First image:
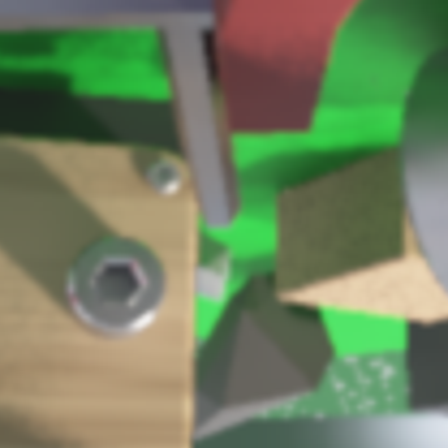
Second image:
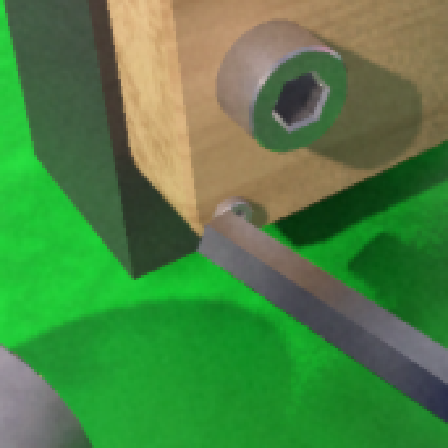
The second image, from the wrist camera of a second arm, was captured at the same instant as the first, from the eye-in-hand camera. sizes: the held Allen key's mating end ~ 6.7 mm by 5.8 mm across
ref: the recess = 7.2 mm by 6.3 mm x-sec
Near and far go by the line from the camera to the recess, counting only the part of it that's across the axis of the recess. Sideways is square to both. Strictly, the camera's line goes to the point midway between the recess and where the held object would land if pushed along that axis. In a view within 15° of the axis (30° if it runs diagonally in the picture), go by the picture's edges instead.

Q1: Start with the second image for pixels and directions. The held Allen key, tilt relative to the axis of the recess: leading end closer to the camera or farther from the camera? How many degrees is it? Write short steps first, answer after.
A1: If it were straight, the held Allen key would be seen about 46° from end-on
It's seen about 53° from end-on
Its tail end leans 53 - 46 = 7° farther from the camera, so its leading end points closer to the camera
So: closer, 7°
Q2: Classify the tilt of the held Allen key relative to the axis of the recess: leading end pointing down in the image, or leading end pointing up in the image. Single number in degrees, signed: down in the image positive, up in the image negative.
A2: 10
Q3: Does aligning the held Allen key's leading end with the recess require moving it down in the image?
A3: no
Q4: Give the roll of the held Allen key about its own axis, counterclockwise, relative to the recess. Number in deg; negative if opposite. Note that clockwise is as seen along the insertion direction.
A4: 1
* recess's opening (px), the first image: [118, 282]
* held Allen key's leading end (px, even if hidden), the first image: [219, 210]
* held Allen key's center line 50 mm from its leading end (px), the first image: [198, 89]
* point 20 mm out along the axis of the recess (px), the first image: [131, 249]
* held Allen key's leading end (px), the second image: [217, 234]
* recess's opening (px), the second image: [301, 101]
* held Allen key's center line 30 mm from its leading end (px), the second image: [411, 363]
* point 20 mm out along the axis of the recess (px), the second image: [401, 184]
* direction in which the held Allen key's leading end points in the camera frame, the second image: [-0.73, -0.32, 0.60]
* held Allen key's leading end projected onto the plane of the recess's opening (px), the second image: [204, 220]
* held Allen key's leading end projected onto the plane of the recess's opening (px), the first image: [216, 215]
